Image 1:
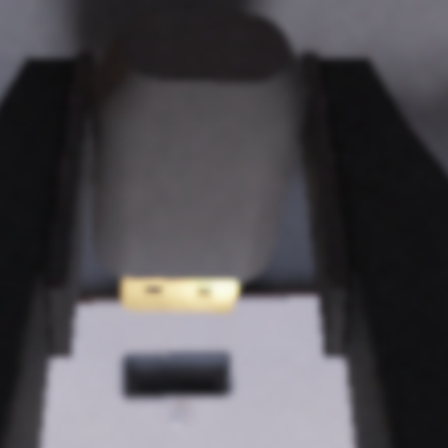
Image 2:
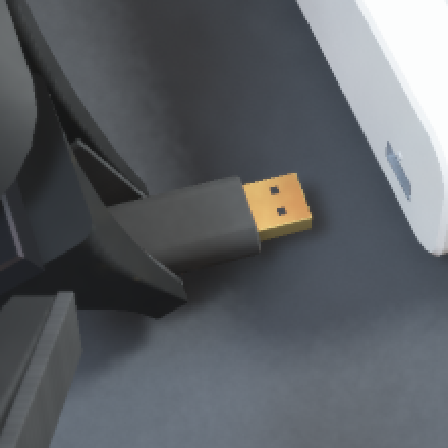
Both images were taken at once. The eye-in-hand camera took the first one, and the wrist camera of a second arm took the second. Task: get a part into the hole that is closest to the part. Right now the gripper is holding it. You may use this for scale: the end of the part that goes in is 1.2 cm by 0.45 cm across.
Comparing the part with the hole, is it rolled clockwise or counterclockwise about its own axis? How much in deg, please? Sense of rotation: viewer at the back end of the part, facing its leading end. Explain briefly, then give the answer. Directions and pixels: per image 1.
Across its leading end, its midline runs from (121, 291) to (232, 294)
Matched to the hole, that would run from (121, 293) to (232, 292)
So it's rolled about 2° clockwise
=> 2° clockwise
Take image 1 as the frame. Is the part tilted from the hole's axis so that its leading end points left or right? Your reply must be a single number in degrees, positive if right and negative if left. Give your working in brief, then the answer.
Leading end at (177, 293)
30 mm back along its center line: (193, 153)
If it were straight, that would be at (173, 152)
The difference has a component of 19.6 px right
At about 10.95 px/mm, that's 19.6 / 10.95 = 1.8 mm
Its back end leans asin(1.8 / 30) = 3° that way, so its leading end points left
=> -3
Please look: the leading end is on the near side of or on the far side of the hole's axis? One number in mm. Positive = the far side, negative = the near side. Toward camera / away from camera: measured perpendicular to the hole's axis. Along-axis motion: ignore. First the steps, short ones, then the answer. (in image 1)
Image 1: leading end at (177, 293), hole at (176, 375)
Image 2: leading end at (303, 200), hole at (398, 170)
Let g be the gap along the axis, d the offset away from image 1's camera, and s the offset to the right in image 1
s ≈ 0.3 mm
In image 1 it looks 8.6 mm out along the axis: 0.37 g + 0.93 d = 8.6
In image 2 it looks 21.0 mm out along the axis: 0.96 g + 0.23 d + 0.15 s = 21.0
Solving: g = 21.7 mm, d = 0.6 mm
=> 0.6
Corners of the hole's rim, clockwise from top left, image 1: (124, 356), (227, 353), (229, 394), (124, 397)
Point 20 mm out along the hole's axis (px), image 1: (174, 305)
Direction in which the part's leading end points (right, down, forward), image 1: [-0.06, 0.60, 0.80]
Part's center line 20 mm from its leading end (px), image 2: (212, 223)
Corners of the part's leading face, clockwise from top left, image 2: (295, 171), (312, 217), (312, 228), (295, 183)
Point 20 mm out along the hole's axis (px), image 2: (311, 197)
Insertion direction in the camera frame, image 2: [0.93, -0.29, 0.24]
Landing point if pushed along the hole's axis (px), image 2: (397, 171)
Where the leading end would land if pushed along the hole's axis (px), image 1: (179, 369)
